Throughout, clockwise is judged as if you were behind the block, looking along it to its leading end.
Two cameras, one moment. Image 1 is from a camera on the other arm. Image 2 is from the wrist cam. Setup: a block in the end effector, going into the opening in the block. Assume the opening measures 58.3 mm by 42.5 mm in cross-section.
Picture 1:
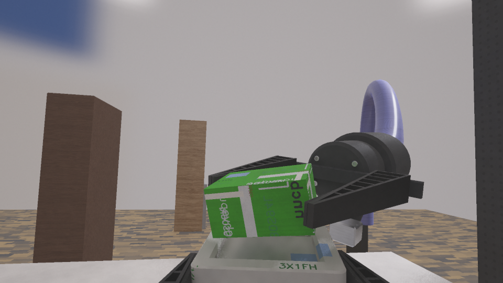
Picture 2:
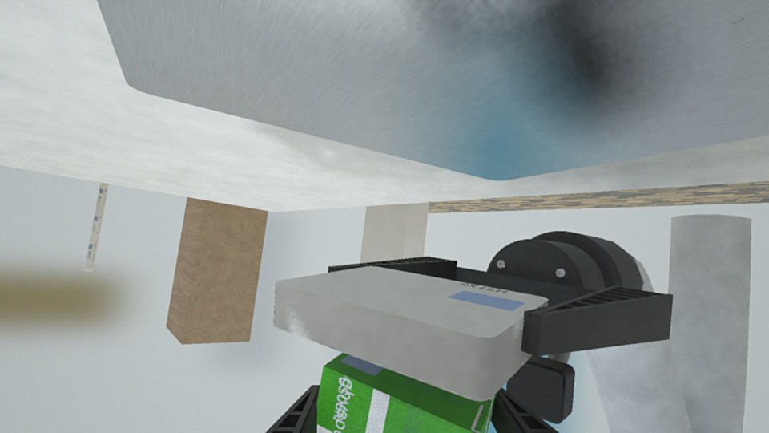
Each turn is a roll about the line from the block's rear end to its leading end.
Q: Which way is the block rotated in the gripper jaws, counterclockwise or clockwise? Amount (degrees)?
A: counterclockwise, 25 degrees

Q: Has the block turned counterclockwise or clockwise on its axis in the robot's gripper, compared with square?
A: counterclockwise
